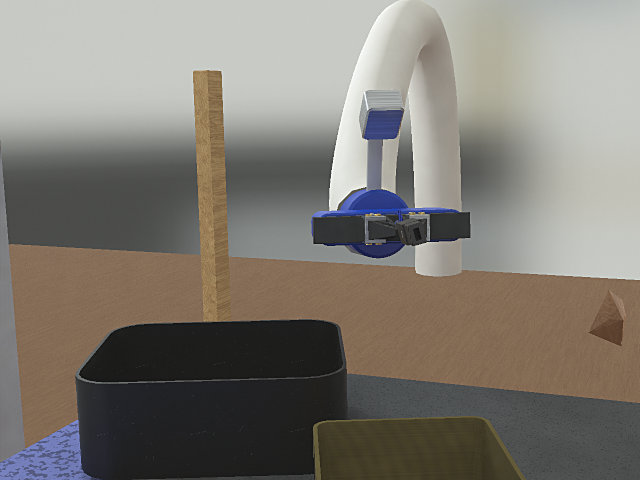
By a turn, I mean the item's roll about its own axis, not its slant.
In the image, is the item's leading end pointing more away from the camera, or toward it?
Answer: toward

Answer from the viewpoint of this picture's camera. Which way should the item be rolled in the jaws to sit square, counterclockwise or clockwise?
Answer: clockwise

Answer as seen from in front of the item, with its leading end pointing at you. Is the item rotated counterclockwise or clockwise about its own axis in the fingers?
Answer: counterclockwise

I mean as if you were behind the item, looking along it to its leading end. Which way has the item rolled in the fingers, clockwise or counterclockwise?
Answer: clockwise
